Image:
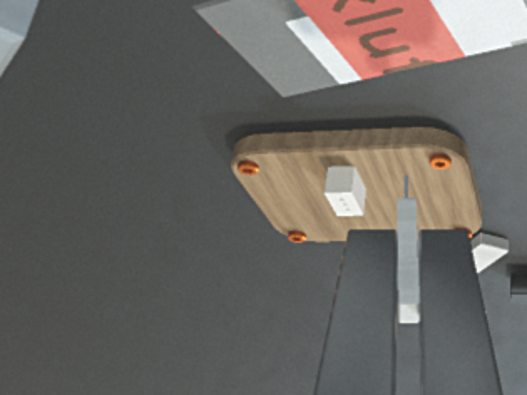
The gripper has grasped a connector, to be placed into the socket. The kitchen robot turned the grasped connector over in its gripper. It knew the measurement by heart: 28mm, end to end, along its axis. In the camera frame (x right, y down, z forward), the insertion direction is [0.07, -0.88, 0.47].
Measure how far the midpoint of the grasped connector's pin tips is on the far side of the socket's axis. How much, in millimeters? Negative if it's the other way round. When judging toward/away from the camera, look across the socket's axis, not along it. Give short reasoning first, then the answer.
Tip at [406, 183], socket at [344, 204]
Gap along the axis ≈ 7.9 mm
Pushed straight in, it lands at [408, 149]
Its miss has a component of 61.5 px towards the camera
Scale that way ≈ 2.21 px/mm
Offset = 61.5 / 2.21 = 27.8 mm
So: -27.8

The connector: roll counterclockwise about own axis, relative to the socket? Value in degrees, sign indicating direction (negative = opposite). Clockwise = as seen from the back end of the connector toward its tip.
-11

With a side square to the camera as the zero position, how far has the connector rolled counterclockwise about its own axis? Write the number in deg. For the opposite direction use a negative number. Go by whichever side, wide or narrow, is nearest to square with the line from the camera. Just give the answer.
0

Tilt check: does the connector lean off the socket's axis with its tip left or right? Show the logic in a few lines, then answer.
Tip at [406, 183]
20 mm back along its center line: [408, 275]
If it were straight, that would be at [398, 278]
The difference has a component of 9.0 px right
At about 5.43 px/mm, that's 9.0 / 5.43 = 1.7 mm
Its back end leans asin(1.7 / 20) = 5° that way, so its tip points left
So: left
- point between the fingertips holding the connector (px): [408, 258]
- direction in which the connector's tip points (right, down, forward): [-0.02, -0.84, 0.54]
